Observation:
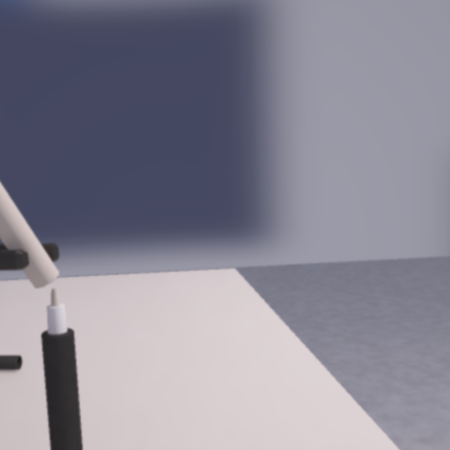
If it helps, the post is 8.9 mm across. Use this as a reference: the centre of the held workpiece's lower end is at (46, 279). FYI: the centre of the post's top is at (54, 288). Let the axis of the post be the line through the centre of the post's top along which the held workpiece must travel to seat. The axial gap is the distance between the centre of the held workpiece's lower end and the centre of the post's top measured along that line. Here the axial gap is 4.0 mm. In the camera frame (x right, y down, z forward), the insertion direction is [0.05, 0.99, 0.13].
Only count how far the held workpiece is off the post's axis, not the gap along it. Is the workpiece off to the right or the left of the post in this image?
The left

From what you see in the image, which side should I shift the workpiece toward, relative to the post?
The right

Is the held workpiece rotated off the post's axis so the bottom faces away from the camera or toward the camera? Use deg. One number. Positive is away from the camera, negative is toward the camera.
15

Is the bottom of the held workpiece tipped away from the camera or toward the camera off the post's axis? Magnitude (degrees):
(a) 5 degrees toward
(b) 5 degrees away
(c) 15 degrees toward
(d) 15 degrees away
d

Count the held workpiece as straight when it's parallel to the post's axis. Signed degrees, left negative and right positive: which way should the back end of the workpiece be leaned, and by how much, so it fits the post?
+26°

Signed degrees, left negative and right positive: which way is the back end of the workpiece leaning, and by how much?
-26°

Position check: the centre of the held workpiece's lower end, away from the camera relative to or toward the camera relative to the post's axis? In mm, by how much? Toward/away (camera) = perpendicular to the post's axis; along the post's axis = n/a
Hard to tell from this view: probably between 2 mm toward and 10 mm away. I'd look again from closer, or from another side.
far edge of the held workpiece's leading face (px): (44, 274)
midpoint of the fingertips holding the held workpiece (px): (41, 255)
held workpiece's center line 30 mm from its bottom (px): (11, 226)
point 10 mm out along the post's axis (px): (52, 267)
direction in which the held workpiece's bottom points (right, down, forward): [0.42, 0.80, 0.43]
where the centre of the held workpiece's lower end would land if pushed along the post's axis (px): (47, 288)
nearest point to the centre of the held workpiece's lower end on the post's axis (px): (53, 279)
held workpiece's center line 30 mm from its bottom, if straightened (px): (41, 215)
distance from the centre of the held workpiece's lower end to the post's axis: 4 mm
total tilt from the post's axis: 30 degrees
